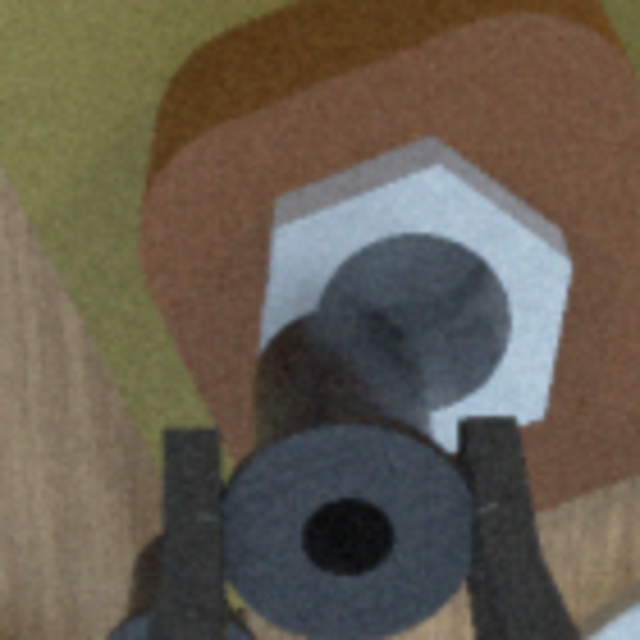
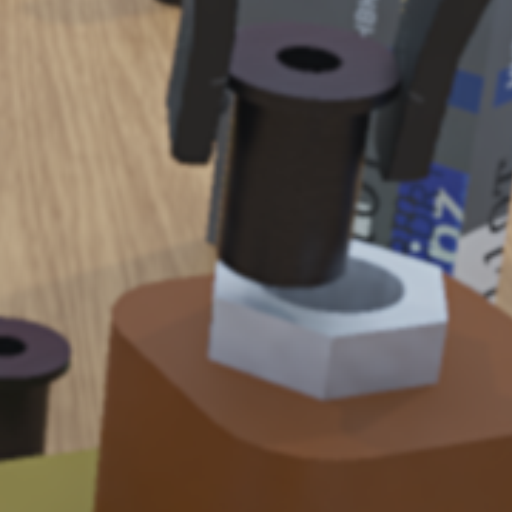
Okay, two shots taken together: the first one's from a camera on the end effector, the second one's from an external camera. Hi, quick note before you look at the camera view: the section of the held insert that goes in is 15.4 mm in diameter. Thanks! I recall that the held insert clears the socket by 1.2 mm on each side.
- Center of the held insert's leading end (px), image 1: (340, 383)
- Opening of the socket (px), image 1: (413, 325)
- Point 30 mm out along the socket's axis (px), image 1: (435, 476)
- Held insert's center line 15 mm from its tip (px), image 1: (345, 472)
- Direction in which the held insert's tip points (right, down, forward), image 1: [-0.07, -0.54, 0.84]
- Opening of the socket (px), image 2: (330, 281)
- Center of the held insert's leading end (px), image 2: (281, 256)
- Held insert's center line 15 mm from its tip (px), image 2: (297, 139)
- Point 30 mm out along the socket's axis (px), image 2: (362, 39)
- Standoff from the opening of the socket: 4.5 mm
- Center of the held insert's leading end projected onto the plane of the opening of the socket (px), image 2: (277, 291)
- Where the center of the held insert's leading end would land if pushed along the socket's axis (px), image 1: (339, 363)

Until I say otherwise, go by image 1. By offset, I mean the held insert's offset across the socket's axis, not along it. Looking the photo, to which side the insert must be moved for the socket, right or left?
Right

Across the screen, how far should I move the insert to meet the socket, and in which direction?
7.0 mm to the right

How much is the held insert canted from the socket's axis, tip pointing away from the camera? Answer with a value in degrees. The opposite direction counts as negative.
-5

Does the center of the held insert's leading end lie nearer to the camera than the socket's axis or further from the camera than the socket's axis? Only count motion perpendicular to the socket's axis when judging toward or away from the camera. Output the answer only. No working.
Further

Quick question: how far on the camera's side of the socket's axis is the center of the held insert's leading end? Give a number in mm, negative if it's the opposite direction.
-3.0

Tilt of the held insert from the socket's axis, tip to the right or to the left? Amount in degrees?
1 degree right
